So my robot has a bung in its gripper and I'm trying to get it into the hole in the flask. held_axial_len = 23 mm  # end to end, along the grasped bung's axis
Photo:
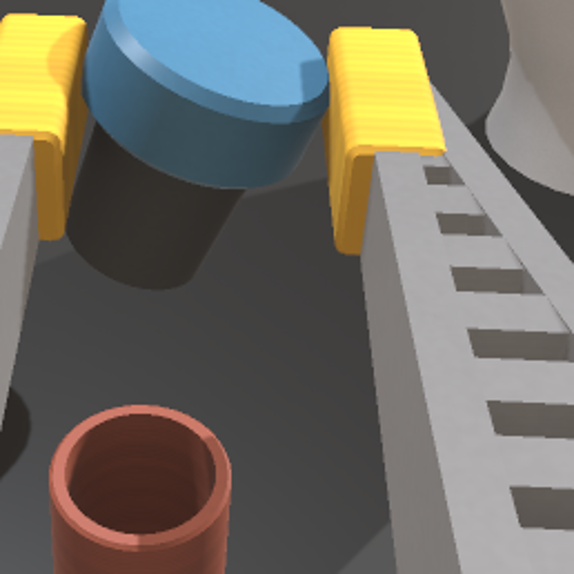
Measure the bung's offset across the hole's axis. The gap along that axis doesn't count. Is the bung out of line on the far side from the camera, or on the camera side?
On the far side from the camera, 5.1 mm.
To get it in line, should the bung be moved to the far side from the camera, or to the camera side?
To the camera side, 5.1 mm.
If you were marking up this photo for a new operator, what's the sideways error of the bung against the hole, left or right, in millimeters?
Left, 0.8 mm
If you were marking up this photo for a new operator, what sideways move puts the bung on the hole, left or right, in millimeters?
Right, 0.8 mm
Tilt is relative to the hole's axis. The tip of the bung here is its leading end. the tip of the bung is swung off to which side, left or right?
left
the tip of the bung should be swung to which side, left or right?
right
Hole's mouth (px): [140, 470]
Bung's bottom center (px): [133, 237]
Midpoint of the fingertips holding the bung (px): [206, 70]
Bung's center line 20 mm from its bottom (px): [210, 68]
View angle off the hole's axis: 40°
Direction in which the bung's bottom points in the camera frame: [-0.34, 0.78, 0.53]
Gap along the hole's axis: 0.0268 m
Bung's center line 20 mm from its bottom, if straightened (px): [134, 54]
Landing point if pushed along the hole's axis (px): [133, 432]
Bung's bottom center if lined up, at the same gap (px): [142, 273]
